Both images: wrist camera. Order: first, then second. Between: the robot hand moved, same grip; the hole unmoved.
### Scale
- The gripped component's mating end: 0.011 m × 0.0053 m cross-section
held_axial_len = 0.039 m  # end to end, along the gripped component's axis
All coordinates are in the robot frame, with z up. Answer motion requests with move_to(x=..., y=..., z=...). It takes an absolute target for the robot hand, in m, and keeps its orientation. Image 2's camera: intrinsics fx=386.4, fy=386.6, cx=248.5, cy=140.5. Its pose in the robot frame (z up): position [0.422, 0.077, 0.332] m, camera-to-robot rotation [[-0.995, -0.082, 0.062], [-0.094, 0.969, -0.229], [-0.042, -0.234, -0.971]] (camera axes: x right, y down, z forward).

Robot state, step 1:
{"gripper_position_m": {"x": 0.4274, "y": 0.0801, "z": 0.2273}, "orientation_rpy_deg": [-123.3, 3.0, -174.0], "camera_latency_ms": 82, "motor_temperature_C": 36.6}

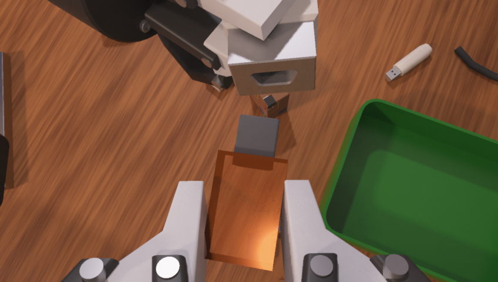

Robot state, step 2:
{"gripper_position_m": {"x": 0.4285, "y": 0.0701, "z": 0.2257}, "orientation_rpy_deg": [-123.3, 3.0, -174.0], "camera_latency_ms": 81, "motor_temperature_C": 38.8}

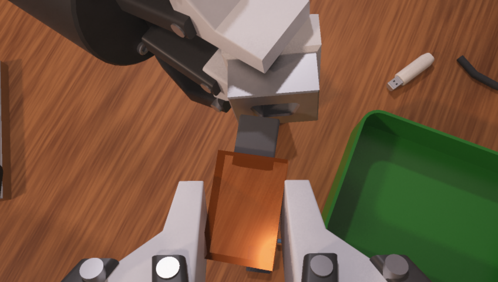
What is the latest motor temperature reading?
38.8 C
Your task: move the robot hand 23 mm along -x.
move_to(x=0.4055, y=0.0701, z=0.2257)
